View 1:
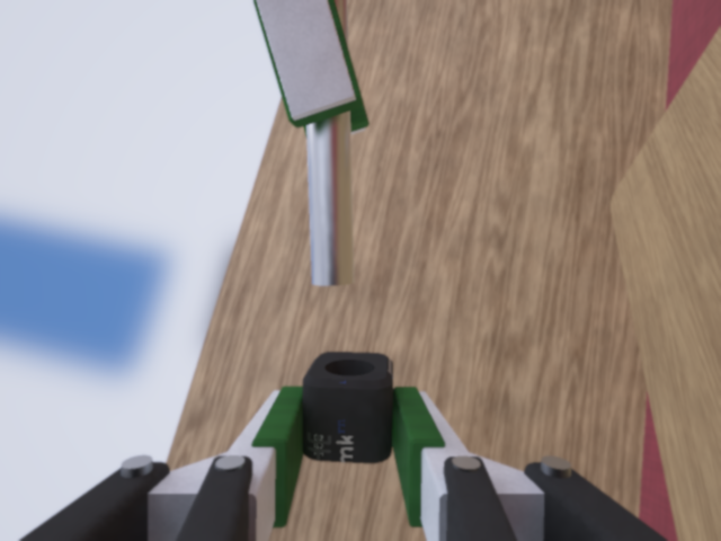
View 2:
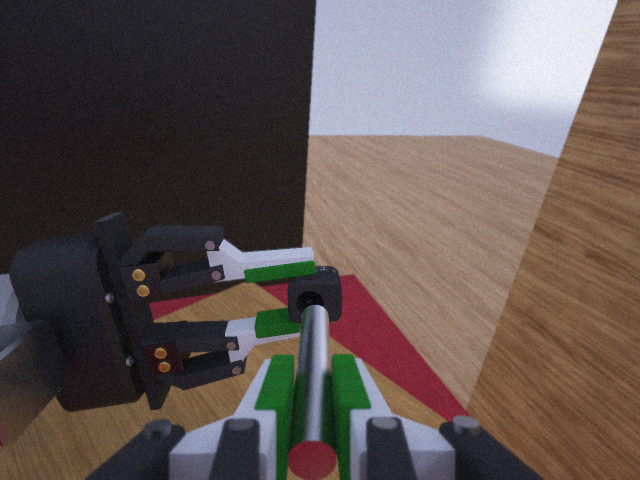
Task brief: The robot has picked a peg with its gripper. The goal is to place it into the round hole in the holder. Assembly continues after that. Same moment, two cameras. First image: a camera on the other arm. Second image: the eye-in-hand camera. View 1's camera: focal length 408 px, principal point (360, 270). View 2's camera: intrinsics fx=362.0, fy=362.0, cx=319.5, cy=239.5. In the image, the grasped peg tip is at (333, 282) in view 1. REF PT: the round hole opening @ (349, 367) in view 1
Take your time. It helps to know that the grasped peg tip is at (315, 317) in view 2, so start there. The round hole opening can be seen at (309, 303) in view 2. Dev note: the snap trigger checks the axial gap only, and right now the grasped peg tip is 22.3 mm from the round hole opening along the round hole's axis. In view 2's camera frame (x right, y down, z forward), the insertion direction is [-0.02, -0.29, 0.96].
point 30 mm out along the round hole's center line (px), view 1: (350, 254)
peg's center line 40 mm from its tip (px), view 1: (328, 129)
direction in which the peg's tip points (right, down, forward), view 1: [0.02, 0.99, 0.11]
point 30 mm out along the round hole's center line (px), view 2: (309, 337)
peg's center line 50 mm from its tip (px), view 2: (313, 397)
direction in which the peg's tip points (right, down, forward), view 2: [0.00, -0.26, 0.97]
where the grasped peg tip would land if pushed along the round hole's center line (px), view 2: (314, 294)
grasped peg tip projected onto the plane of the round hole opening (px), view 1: (333, 363)
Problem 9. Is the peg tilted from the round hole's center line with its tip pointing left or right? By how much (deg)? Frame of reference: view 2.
right, 1 degree
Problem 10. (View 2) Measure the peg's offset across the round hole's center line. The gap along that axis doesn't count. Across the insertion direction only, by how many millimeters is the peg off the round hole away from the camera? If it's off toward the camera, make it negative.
-5 mm
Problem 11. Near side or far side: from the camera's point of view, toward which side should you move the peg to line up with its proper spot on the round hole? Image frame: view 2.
Far side
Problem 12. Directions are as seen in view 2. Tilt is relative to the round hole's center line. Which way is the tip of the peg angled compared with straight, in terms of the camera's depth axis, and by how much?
Away from the camera, 2°
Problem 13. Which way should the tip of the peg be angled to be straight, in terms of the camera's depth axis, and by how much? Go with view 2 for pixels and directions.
Toward the camera, 2°
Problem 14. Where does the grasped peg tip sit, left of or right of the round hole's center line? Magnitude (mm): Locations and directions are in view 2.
right, 2 mm
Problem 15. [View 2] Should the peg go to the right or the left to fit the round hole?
It should go to the left.
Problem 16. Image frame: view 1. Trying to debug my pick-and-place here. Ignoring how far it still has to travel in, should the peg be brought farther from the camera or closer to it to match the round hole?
Closer
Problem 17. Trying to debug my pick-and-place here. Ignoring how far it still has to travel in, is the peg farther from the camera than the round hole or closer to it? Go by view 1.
Farther
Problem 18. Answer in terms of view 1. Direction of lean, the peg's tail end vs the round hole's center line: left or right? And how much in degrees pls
left, 2 degrees
